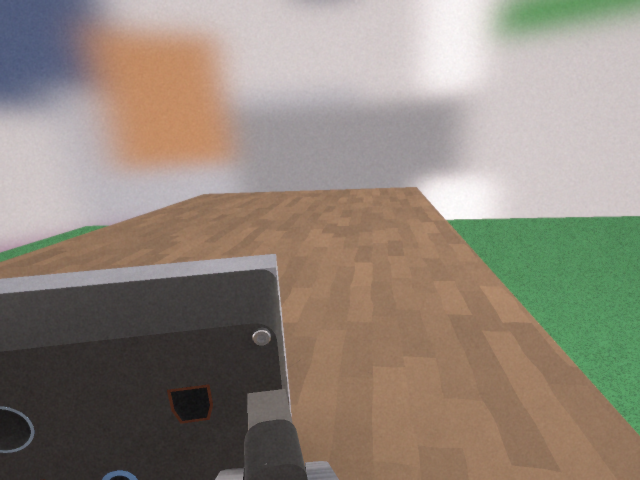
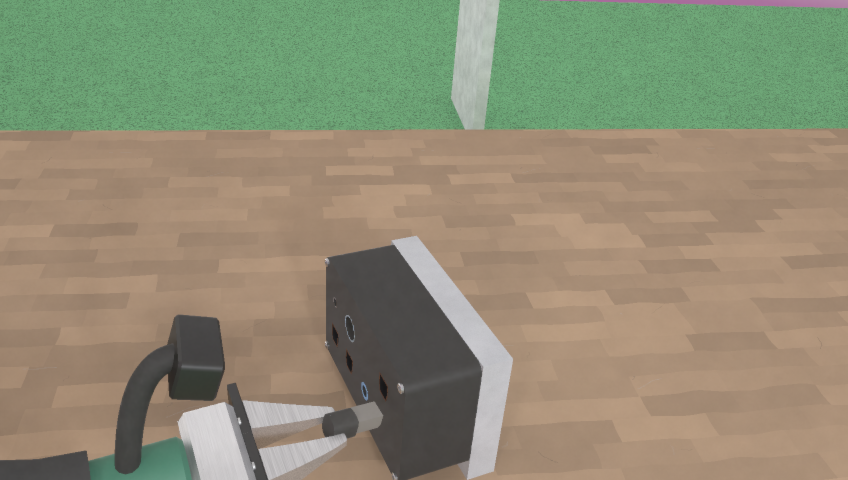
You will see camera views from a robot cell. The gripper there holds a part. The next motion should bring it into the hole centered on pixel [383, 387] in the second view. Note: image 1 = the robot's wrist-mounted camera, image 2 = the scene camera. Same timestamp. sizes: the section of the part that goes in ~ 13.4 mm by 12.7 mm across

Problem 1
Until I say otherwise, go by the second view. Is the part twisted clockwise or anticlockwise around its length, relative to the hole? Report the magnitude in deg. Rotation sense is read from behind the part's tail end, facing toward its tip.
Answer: 5° clockwise

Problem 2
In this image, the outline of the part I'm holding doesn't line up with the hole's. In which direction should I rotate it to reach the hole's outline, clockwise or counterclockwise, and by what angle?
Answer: Counterclockwise, 5°.

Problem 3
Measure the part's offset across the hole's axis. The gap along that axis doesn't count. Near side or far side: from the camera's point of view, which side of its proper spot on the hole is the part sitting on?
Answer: Near side

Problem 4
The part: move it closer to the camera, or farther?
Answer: Farther

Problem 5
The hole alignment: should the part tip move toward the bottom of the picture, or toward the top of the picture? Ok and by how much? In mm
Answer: 16.5 mm up

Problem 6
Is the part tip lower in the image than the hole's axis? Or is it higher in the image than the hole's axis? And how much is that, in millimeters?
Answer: 16.5 mm lower

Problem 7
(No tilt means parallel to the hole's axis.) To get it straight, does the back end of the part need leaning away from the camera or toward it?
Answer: Away from the camera

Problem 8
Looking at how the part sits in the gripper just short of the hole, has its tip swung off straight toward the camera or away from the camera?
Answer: Its tip has swung 10° away from the camera.
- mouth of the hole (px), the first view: [191, 404]
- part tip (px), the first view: [266, 408]
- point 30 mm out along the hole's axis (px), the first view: [167, 478]
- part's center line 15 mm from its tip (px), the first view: [270, 439]
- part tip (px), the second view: [376, 415]
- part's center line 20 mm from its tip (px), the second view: [349, 422]
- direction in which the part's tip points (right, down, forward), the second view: [0.84, -0.11, 0.53]
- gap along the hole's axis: 16.9 mm
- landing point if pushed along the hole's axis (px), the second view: [400, 408]
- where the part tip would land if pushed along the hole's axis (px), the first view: [267, 376]
